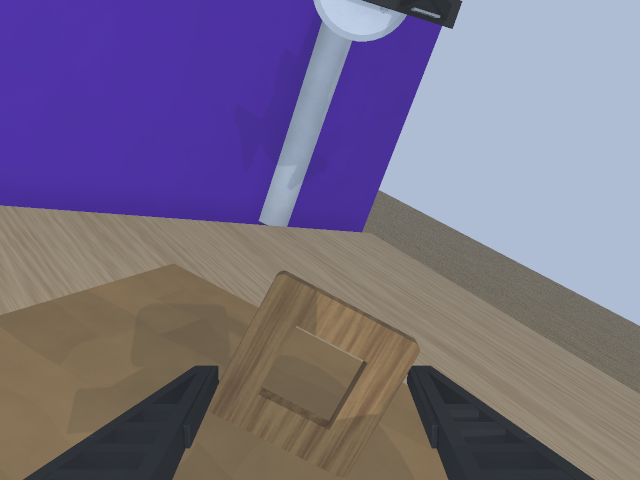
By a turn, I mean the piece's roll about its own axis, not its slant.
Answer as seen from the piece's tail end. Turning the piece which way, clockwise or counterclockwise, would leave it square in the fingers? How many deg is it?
28° counterclockwise
